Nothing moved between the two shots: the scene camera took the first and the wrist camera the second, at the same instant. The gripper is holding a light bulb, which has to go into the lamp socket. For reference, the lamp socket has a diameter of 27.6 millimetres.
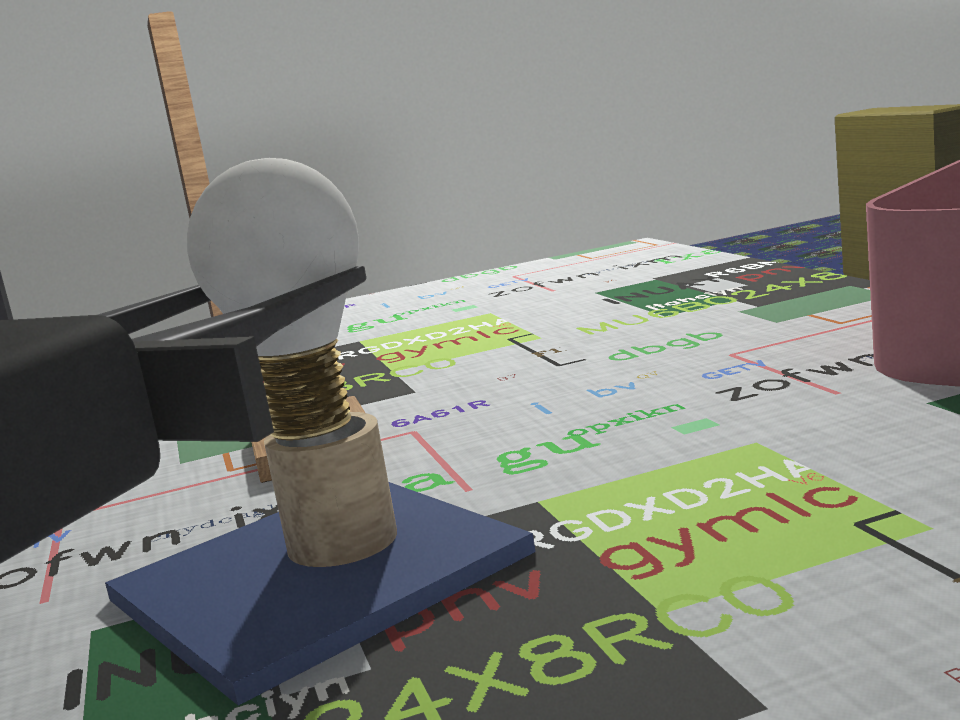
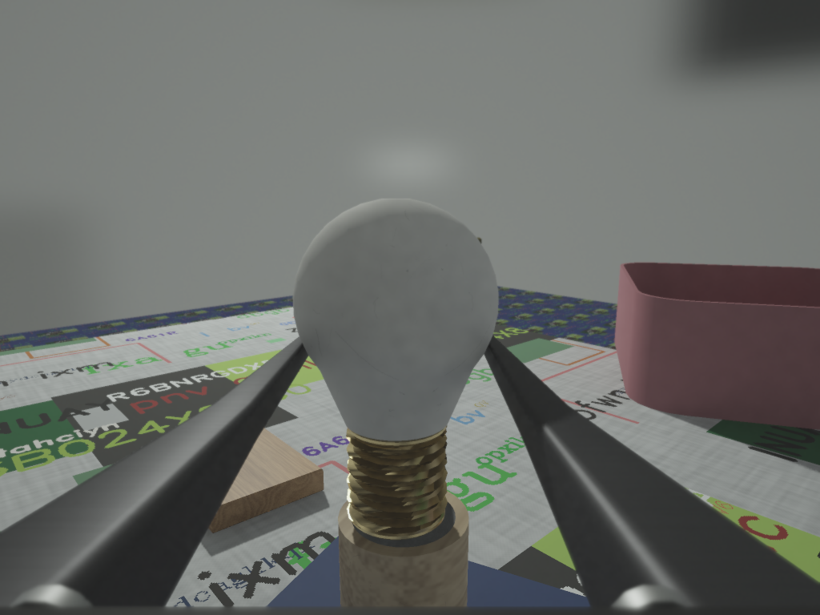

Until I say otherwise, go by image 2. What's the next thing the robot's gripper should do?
Move the light bulb 1.6 mm right and 2.5 mm to the far side. Then slide it straight in.
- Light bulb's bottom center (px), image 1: [310, 426]
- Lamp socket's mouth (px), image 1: [320, 430]
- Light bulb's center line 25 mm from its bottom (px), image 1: [294, 346]
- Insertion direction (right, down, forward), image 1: [0.15, 0.96, 0.25]
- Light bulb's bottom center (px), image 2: [397, 512]
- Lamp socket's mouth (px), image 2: [403, 514]
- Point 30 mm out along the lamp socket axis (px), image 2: [403, 407]
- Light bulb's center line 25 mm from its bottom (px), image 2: [396, 421]
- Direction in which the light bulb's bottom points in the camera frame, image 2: [0.00, 0.98, 0.20]
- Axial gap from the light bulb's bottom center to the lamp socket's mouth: 2.3 mm
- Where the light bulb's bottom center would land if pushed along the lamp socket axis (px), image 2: [397, 520]
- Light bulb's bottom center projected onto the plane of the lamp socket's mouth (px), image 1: [312, 433]
